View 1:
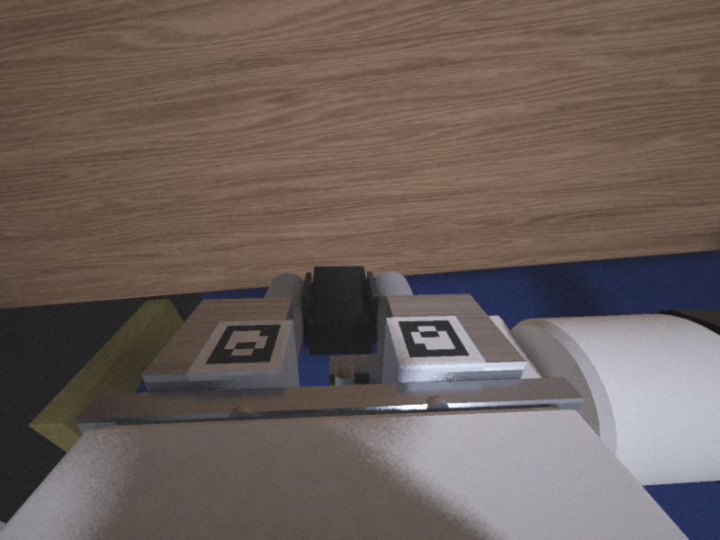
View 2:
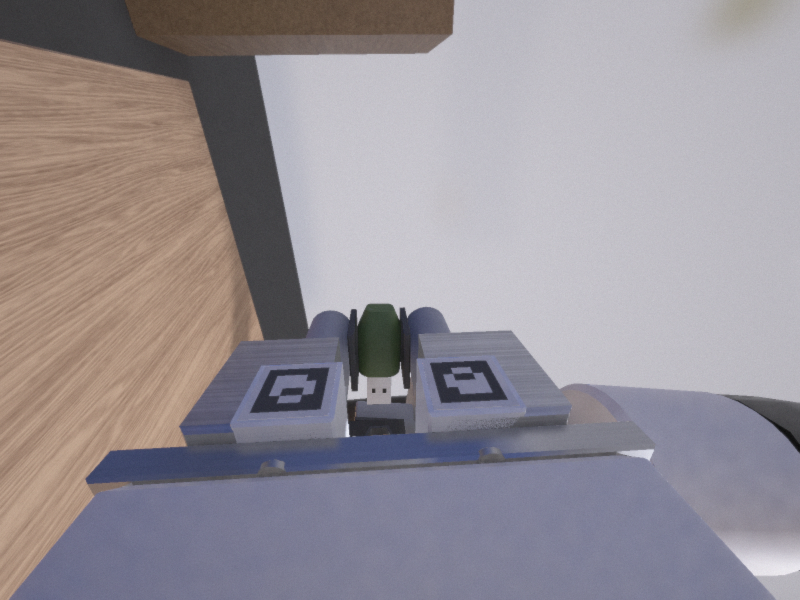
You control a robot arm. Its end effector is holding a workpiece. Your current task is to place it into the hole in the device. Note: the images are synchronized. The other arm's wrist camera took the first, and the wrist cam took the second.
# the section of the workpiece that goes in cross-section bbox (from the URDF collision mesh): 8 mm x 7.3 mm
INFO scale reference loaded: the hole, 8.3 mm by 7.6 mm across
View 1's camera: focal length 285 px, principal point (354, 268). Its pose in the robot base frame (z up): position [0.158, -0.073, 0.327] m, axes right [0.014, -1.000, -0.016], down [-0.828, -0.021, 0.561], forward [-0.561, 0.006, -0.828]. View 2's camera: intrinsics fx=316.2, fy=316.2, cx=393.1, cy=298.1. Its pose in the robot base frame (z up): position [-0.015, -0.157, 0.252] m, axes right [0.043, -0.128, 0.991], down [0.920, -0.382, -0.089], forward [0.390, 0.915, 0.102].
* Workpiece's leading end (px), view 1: (344, 370)
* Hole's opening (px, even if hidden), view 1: (340, 336)
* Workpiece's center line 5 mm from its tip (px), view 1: (344, 379)
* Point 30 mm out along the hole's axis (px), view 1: (341, 388)
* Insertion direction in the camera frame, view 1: [0.01, -0.85, -0.52]
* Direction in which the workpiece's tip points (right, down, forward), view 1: [0.05, -0.87, -0.50]
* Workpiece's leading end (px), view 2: (378, 397)
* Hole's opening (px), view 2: (379, 435)
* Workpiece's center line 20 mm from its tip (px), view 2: (379, 347)
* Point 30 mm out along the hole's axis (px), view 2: (377, 368)
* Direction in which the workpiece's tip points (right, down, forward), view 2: [-0.03, 0.94, 0.35]
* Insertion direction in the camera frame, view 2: [0.00, 0.92, 0.38]
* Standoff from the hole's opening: 18.8 mm
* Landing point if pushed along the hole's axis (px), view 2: (379, 438)
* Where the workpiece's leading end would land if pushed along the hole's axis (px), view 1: (344, 337)
